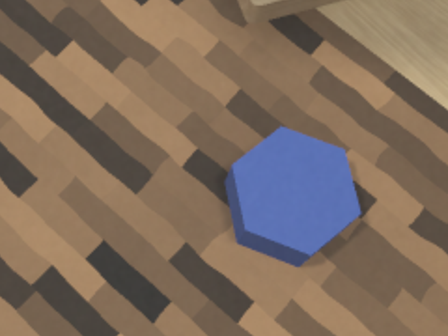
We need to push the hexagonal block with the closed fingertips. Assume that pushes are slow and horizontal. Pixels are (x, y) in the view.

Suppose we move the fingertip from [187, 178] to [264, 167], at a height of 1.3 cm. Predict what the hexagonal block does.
It slides, and turns clockwise by about 30° (seen from above).
